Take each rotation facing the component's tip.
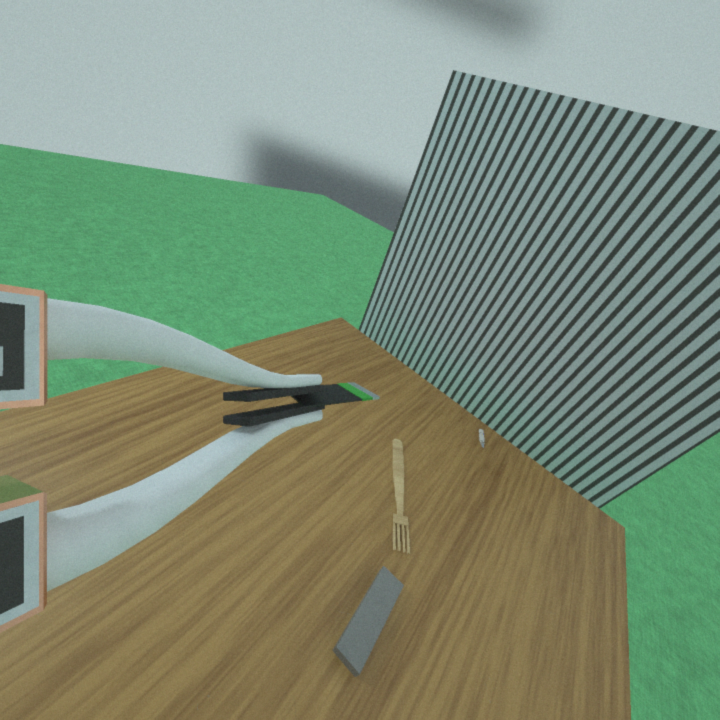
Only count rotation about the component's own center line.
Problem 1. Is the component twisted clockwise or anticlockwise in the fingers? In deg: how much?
anticlockwise, 19 degrees

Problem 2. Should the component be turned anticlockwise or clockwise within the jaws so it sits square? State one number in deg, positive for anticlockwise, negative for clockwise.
-19
